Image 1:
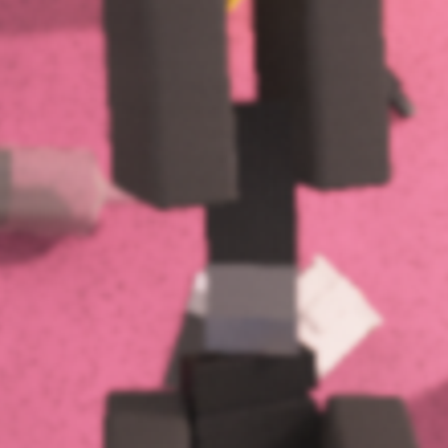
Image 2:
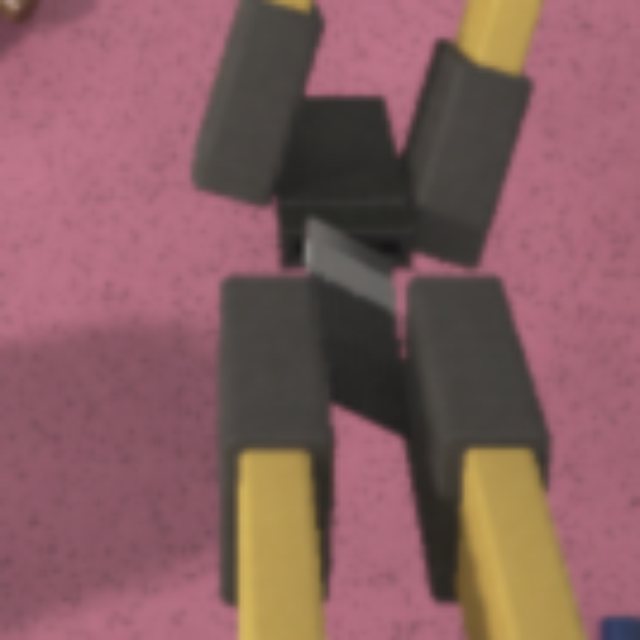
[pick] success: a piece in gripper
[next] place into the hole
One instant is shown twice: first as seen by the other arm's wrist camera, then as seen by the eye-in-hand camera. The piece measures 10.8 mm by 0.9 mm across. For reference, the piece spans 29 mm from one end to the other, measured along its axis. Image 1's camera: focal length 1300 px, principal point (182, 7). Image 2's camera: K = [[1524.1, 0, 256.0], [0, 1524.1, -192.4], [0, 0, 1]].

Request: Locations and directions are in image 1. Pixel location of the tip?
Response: (252, 351)

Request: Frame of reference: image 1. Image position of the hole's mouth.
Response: (247, 351)

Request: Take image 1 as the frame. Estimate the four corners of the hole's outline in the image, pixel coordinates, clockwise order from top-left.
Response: (197, 356), (291, 342), (297, 346), (202, 360)

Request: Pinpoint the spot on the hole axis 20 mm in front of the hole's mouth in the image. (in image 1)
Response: (238, 179)

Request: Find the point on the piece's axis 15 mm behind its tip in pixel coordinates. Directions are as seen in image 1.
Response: (251, 221)

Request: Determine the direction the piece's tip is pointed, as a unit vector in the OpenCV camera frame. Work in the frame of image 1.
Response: [0.01, 1.00, 0.02]

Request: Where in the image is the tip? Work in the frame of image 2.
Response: (348, 241)

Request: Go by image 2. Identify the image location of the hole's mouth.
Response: (347, 250)

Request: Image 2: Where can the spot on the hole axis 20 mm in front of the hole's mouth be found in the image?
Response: (365, 366)

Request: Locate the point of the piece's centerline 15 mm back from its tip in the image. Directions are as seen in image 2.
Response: (355, 324)

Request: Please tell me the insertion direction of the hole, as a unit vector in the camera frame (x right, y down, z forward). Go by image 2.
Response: [-0.03, -0.30, 0.95]

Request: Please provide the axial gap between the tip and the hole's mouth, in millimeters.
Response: 0 mm

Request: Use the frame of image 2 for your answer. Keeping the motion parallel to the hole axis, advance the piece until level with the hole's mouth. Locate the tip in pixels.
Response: (348, 239)

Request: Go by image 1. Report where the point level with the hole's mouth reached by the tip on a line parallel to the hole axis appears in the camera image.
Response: (252, 354)

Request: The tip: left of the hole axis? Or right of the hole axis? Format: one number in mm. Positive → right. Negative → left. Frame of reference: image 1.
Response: 1

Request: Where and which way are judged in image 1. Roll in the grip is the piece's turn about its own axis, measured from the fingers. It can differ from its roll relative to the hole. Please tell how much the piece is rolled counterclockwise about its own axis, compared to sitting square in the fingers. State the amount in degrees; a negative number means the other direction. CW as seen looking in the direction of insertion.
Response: -29

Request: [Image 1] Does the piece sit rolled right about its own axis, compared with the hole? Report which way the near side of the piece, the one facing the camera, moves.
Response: No

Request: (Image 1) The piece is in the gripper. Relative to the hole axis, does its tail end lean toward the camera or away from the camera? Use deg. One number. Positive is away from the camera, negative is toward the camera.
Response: 1

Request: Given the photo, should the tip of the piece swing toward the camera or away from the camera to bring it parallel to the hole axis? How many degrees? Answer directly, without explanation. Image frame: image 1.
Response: Away, 1 deg
